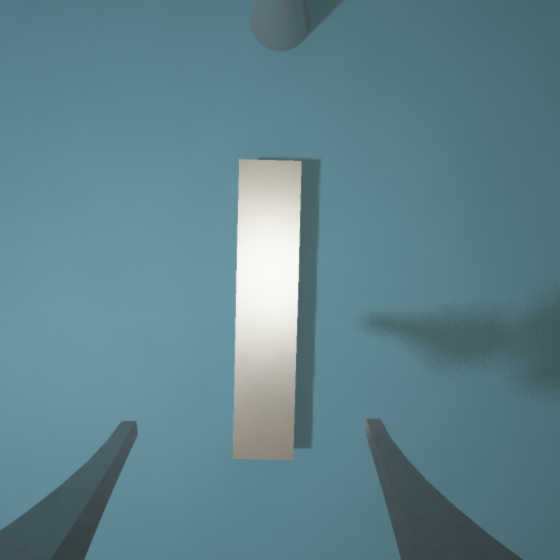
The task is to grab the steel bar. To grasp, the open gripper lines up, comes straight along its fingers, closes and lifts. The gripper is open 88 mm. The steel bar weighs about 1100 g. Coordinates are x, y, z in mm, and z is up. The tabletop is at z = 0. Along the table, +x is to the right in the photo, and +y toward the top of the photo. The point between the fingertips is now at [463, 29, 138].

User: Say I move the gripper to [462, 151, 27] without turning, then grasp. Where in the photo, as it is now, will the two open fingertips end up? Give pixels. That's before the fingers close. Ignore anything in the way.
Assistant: [191, 170] and [328, 169]

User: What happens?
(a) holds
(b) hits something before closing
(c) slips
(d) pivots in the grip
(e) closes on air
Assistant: e

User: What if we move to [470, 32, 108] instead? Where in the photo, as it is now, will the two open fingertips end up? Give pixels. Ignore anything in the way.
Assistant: [174, 394] and [366, 392]
